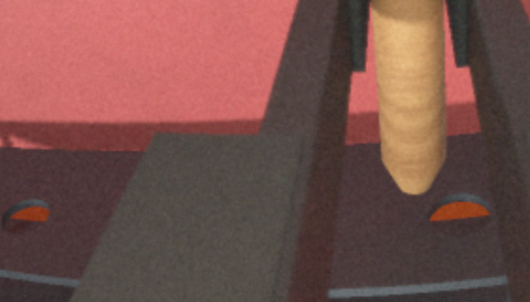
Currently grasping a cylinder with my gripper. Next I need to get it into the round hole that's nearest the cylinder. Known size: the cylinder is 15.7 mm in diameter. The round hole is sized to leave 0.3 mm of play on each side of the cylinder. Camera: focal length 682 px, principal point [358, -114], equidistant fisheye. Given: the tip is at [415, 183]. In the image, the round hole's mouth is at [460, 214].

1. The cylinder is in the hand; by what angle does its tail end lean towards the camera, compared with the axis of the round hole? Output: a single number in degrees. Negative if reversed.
0
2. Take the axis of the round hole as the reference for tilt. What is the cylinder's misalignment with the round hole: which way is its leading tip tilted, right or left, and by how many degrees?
Left, 4 degrees
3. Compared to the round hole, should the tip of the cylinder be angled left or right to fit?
Right.
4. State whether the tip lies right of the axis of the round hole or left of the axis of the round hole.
Left
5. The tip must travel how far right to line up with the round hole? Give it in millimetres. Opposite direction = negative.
+10.6
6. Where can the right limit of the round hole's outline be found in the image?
[491, 210]
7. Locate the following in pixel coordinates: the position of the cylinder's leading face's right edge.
[431, 182]
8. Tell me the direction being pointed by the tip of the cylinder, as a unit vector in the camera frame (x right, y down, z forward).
[0.07, 0.96, 0.27]
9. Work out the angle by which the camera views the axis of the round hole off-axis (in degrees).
46
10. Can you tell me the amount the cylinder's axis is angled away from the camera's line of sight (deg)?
49
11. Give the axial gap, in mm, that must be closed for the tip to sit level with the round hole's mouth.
10.3 mm
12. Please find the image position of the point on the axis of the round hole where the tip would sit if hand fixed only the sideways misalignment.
[457, 185]
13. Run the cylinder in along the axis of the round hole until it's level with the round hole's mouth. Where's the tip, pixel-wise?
[418, 212]
